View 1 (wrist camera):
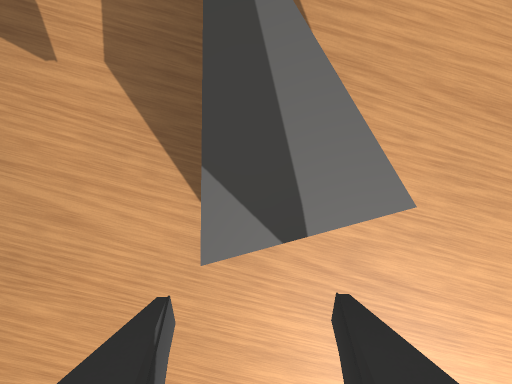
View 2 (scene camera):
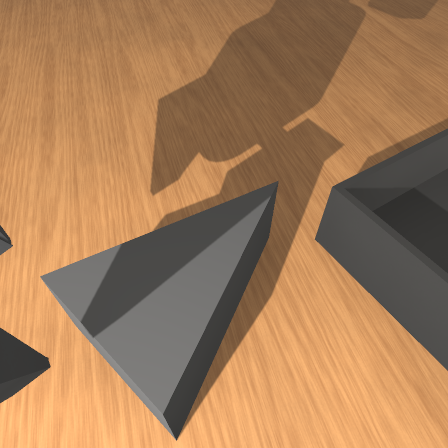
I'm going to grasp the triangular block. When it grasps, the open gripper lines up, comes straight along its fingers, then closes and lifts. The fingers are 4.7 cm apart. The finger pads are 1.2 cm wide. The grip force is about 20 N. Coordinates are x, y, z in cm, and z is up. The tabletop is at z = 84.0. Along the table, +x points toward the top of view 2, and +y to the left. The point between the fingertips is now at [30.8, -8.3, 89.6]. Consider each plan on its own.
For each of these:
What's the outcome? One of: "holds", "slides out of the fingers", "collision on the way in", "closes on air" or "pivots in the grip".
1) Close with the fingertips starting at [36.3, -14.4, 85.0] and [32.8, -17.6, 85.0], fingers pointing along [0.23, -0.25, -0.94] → collision on the way in
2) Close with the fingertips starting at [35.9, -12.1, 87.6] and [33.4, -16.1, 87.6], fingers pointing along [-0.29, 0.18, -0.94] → holds
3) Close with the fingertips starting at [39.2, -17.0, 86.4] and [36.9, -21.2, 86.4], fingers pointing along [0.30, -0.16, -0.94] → collision on the way in
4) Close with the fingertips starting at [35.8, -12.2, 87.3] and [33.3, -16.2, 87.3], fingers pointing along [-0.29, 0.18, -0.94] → holds
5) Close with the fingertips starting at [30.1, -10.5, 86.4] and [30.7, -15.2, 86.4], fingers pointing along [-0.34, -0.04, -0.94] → collision on the way in
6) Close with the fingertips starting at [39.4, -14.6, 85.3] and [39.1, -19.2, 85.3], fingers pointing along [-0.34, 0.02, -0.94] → closes on air
